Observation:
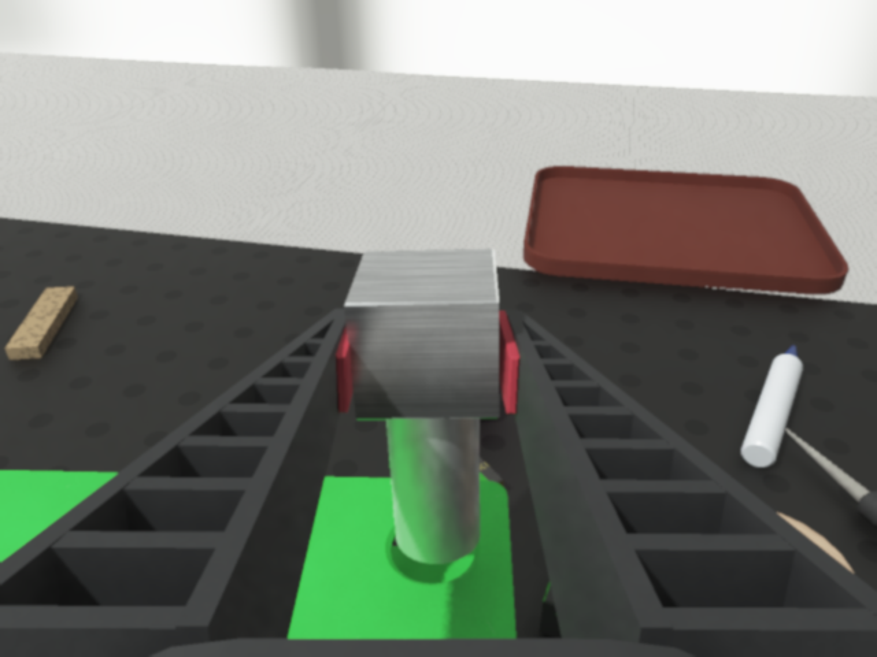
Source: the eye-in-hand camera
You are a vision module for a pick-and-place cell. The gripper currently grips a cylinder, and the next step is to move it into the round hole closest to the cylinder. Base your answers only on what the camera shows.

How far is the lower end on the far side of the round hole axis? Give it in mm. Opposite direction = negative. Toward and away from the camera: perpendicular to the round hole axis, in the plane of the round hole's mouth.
-6
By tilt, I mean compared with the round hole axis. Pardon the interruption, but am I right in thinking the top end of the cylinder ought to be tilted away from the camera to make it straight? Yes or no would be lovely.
No
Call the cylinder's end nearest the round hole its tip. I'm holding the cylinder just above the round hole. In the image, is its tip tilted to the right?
Yes
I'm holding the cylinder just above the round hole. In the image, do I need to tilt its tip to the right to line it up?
No
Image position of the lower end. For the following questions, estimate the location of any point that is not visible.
(438, 533)
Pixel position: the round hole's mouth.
(432, 545)
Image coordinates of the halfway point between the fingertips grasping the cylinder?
(428, 334)
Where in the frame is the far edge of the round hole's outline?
(432, 513)
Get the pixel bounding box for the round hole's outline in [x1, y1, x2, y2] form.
[390, 513, 474, 580]
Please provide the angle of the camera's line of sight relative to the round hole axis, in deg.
40
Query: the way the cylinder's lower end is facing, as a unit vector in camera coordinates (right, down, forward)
[0.04, 0.89, 0.45]
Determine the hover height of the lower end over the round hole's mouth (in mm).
12
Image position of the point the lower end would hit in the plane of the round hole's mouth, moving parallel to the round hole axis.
(438, 560)
